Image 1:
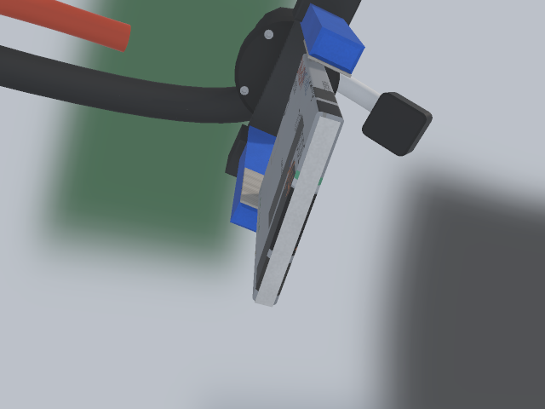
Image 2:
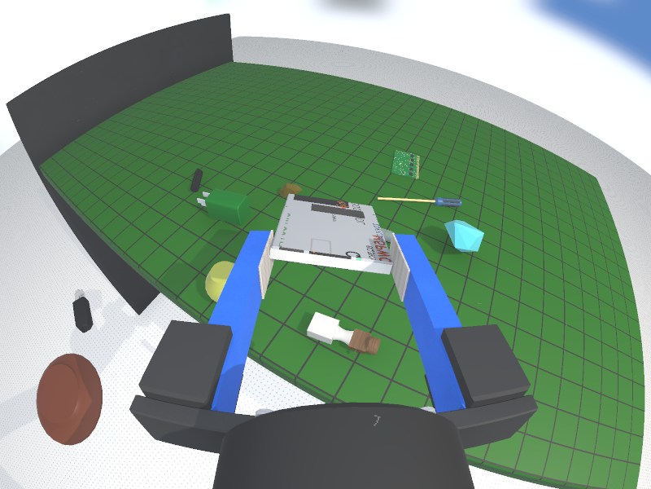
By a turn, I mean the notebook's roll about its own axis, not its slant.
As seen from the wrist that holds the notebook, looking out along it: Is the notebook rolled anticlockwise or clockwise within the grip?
Clockwise
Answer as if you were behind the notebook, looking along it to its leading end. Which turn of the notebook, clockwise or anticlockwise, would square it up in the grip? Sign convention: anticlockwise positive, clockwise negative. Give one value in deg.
7
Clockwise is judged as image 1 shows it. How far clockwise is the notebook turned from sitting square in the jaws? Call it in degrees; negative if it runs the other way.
-7
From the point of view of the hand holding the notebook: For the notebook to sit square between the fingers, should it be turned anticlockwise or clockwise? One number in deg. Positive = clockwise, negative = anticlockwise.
-7
